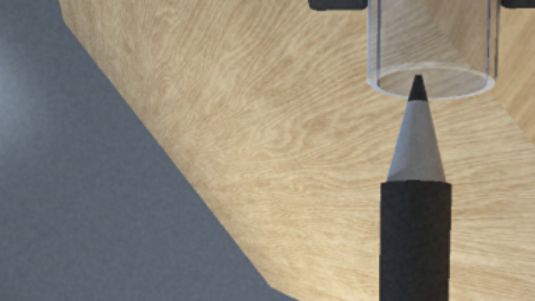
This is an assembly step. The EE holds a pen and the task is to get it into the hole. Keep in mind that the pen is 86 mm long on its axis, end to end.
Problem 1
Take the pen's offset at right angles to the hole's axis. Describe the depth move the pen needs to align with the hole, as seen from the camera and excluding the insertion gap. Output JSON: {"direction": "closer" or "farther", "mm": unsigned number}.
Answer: {"direction": "farther", "mm": 8.5}
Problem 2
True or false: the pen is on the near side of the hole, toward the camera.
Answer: True
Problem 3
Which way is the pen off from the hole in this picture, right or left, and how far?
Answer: Left, 1.9 mm
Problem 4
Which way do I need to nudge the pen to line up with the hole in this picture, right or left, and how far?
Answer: Right, 1.9 mm
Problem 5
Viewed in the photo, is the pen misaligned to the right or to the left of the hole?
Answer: Left
